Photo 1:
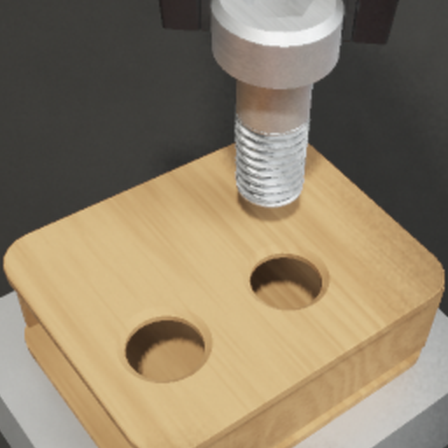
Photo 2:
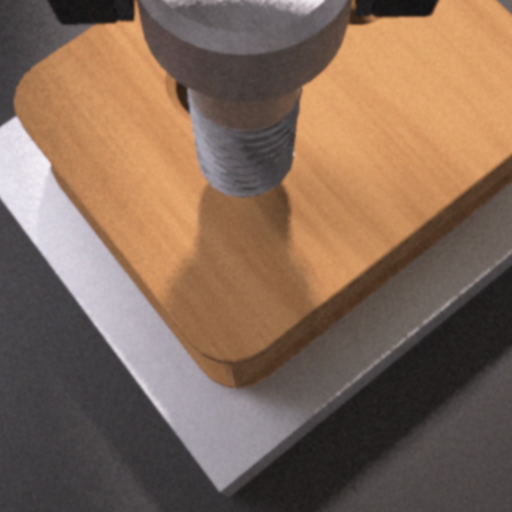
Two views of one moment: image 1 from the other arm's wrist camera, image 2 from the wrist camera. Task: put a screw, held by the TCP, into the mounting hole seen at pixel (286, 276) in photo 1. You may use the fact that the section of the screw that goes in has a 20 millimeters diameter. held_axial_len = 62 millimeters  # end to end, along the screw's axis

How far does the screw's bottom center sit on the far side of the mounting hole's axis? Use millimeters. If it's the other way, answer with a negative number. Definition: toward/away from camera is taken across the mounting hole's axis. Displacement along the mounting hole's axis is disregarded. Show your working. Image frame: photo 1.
Photo 1: bottom at (269, 184), mounting hole at (286, 276)
Photo 2: bottom at (245, 154), mounting hole at (220, 79)
Let g be the gap along the axis, d the offset away from photo 1's camera, and s the offset to the right in photo 1
s ≈ -7.1 mm
In photo 1 it looks 26.0 mm out along the axis: 0.65 g + 0.76 d + 0.02 s = 26.0
In photo 2 it looks -15.4 mm out along the axis: 0.49 g - 0.86 d + 0.13 s = -15.4
Solving: g = 12.3 mm, d = 23.9 mm
=> +23.9
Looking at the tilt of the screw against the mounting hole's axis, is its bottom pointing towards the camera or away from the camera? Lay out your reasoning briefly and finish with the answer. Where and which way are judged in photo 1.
Bottom at (269, 184)
50 mm back along its center line: (276, 39)
If it were straight, that would be at (280, 34)
The difference has a component of 5.3 px towards the camera
At about 2.4 px/mm, that's 5.3 / 2.4 = 2.2 mm
Its rear end leans asin(2.2 / 50) = 3° that way, so its bottom points away from the camera
=> Away
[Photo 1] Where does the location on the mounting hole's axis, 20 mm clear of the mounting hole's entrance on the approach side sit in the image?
(291, 227)
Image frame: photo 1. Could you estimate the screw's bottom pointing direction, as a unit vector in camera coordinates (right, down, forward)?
[-0.09, 0.59, 0.80]
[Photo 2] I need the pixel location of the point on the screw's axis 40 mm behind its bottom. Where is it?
(244, 40)
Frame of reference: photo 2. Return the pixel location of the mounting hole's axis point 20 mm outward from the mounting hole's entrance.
(215, 30)
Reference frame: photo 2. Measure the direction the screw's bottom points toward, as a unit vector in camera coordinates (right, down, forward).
[0.01, 0.36, 0.93]
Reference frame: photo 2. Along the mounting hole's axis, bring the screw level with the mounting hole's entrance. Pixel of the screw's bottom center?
(246, 178)
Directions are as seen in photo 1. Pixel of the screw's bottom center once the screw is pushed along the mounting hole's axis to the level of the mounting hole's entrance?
(267, 214)
